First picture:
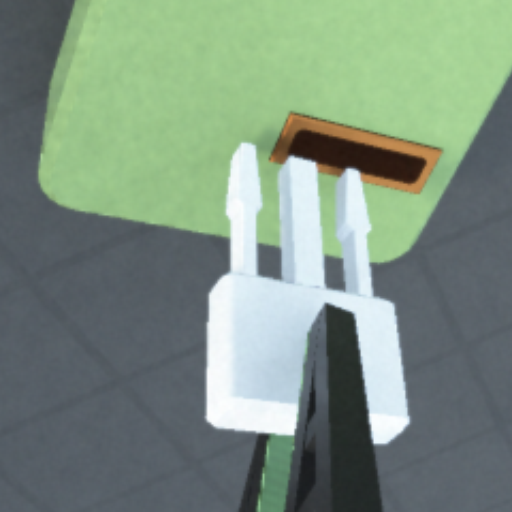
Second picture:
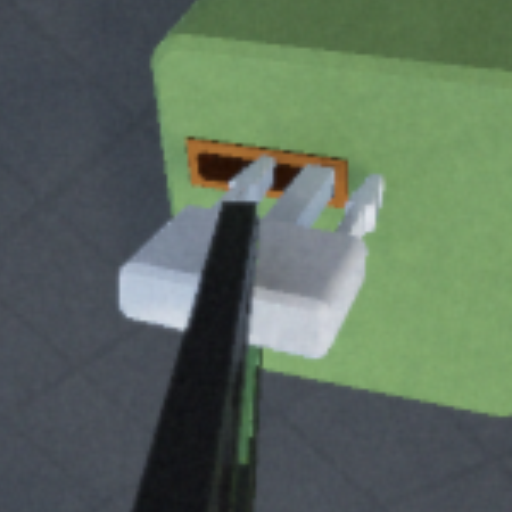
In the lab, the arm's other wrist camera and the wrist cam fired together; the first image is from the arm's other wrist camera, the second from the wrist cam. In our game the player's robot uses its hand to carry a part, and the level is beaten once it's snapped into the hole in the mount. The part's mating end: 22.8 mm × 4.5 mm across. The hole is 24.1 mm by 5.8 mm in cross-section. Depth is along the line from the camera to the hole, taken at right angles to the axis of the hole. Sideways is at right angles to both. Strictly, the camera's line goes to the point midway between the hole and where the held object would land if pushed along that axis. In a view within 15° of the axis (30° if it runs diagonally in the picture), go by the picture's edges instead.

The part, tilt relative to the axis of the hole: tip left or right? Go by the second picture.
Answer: Right

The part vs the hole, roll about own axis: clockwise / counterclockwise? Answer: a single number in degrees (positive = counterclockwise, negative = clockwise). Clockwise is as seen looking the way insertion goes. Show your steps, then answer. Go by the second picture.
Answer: Across its tip, its midline runs from (260, 168) to (383, 189)
Matched to the hole, that would run from (260, 169) to (383, 187)
So it's rolled about 1° clockwise
Answer: -1

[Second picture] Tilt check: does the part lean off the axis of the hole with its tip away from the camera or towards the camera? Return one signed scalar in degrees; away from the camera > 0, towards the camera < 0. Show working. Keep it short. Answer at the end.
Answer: Tip at (320, 178)
20 mm back along its center line: (281, 230)
If it were straight, that would be at (281, 262)
The difference has a component of 24.9 px towards the camera
At about 5.12 px/mm, that's 24.9 / 5.12 = 4.9 mm
Its back end leans asin(4.9 / 20) = 14° that way, so its tip points away from the camera
Answer: 14

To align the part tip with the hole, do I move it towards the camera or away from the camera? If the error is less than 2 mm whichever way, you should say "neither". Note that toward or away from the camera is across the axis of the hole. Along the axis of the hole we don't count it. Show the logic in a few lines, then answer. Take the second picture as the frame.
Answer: The second picture: tip at (320, 178), hole at (265, 175)
The first picture: tip at (296, 165), hole at (358, 157)
Let g be the gap along the axis, d the offset away from the second picture's camera, and s the offset to the right in the second picture
s ≈ 8.4 mm
In the second picture it looks -3.8 mm out along the axis: 0.67 g + 0.74 d - 0.03 s = -3.8
In the first picture it looks -2.1 mm out along the axis: 0.62 g - 0.36 d - 0.7 s = -2.1
Solving: g = 2.2 mm, d = -6.8 mm
Answer: Away

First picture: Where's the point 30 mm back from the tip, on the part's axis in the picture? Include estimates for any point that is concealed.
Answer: (306, 333)

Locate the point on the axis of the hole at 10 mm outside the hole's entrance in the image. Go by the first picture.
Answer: (371, 195)

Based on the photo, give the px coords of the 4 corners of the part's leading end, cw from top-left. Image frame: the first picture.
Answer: (242, 142), (359, 171), (347, 187), (231, 159)

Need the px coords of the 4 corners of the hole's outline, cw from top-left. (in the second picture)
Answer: (195, 150), (334, 171), (335, 200), (199, 179)

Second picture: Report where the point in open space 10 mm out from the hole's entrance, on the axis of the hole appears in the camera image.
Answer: (244, 213)

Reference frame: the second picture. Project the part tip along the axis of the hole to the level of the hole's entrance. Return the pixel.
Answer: (324, 170)

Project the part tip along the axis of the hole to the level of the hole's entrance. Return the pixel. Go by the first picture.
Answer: (294, 157)

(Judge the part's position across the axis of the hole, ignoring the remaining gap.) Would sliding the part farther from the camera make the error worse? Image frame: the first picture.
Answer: No

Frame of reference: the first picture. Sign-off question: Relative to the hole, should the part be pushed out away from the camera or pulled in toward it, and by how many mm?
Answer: Out away from the camera, 3.8 mm
